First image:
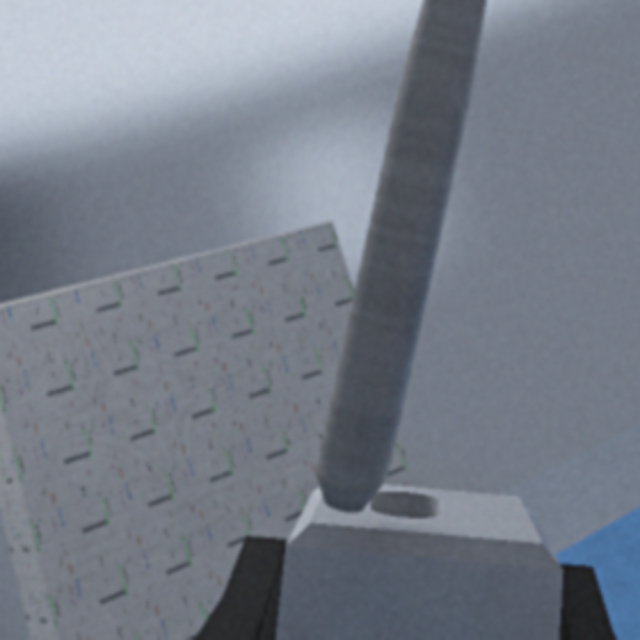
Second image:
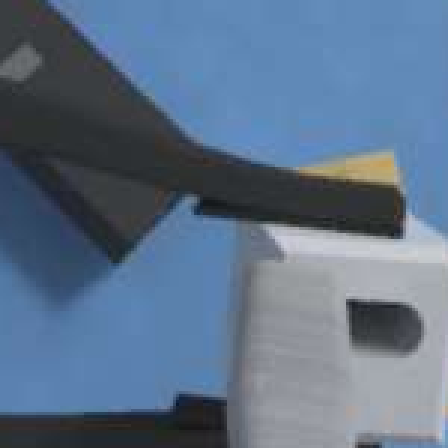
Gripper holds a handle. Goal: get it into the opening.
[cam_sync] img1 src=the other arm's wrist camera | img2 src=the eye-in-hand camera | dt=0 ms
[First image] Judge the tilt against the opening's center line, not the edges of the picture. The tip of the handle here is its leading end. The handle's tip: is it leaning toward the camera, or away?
away
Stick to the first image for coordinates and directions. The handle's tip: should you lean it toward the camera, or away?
toward
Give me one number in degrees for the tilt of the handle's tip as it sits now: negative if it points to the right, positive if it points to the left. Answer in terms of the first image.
+7°
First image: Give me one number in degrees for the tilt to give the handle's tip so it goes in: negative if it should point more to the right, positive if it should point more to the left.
-7°
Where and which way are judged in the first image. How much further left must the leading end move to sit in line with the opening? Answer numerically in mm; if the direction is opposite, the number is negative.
-8
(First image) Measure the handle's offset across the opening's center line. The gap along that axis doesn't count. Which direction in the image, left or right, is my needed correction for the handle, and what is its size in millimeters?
Right, 8 mm
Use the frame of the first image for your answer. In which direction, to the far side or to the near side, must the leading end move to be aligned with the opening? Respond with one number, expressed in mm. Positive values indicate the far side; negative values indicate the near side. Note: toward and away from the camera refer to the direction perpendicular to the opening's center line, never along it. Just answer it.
15
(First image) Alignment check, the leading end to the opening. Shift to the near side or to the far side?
far side
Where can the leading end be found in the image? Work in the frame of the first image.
(347, 496)
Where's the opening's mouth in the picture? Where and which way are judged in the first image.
(405, 504)
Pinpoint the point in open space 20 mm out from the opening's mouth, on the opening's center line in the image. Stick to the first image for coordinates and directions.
(419, 355)
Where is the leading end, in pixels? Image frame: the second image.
(293, 282)
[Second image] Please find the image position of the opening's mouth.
(372, 329)
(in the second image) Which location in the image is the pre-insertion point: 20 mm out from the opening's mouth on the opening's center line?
(403, 362)
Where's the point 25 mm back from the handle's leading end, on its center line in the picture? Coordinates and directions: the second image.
(292, 338)
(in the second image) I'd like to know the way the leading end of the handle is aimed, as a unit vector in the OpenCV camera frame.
[-0.01, -0.05, 1.00]
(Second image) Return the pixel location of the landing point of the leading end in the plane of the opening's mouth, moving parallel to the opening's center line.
(289, 277)
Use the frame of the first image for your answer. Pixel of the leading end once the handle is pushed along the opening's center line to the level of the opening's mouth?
(344, 523)
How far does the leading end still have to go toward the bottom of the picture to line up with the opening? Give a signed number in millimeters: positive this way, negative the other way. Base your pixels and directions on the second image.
9
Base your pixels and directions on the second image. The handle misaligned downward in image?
No
